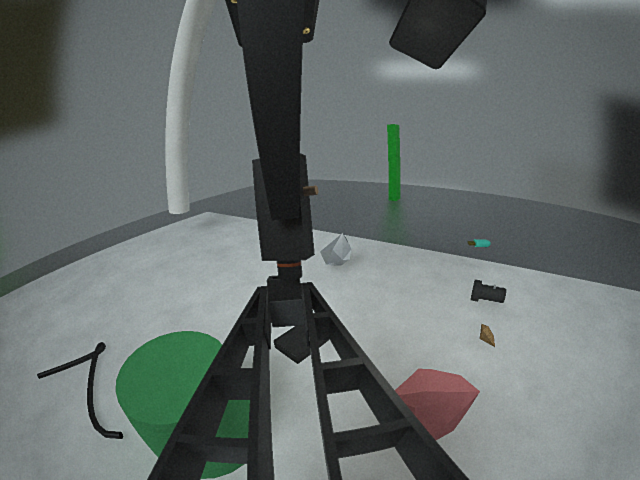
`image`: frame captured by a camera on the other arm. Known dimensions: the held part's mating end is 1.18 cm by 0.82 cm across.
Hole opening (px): (283, 276)
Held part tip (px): (290, 277)
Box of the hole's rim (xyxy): [271, 274, 295, 278]
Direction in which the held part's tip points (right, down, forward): [0.09, 0.99, 0.13]
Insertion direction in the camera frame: [0.08, 1.00, 0.05]
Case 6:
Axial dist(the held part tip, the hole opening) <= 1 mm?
Yes
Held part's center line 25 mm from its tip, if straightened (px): (285, 224)
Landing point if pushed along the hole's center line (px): (290, 278)
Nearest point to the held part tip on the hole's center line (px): (283, 275)
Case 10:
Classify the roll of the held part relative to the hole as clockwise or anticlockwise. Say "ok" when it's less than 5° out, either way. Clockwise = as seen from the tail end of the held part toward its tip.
Clockwise
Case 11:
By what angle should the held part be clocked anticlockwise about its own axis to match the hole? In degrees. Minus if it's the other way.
23.9
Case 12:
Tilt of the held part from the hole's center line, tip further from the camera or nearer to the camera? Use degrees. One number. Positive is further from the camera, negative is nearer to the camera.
4.5
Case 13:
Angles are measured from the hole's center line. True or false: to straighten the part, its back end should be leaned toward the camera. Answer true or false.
false
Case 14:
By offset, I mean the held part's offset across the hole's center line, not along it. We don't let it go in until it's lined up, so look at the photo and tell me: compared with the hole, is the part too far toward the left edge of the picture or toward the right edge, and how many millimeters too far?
Toward the right edge, 3.3 mm
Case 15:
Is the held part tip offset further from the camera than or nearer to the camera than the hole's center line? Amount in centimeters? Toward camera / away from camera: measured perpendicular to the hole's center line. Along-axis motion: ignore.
Hard to tell from this view: probably between 1.20 cm nearer and 0.00 cm. I'd look again from closer, or from another side.
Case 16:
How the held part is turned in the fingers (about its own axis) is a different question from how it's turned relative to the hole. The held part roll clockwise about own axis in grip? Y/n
Yes
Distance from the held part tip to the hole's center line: 0.66 cm
